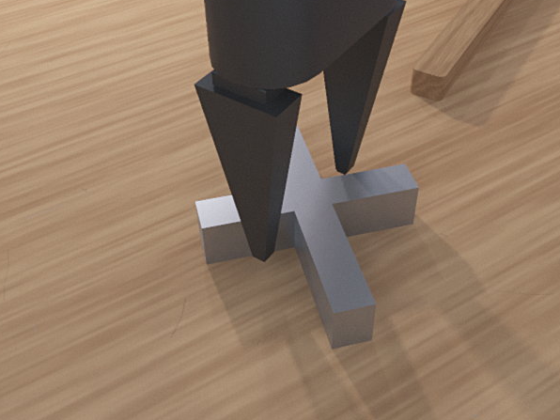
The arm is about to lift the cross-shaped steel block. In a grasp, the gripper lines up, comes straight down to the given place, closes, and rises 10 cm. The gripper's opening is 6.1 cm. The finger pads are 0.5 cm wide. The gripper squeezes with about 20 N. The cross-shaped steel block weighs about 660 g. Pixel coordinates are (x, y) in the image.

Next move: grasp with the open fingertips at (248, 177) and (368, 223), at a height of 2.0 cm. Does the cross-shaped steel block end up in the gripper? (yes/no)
yes
